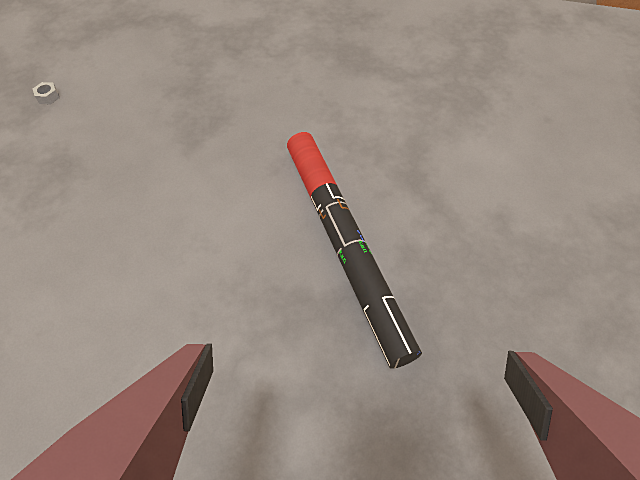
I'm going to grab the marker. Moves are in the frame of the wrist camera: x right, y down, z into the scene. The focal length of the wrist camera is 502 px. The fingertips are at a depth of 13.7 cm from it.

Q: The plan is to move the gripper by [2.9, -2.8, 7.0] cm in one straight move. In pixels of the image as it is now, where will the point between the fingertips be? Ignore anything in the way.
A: [415, 252]

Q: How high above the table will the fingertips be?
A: 4.8 cm

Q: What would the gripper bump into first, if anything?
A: Nothing
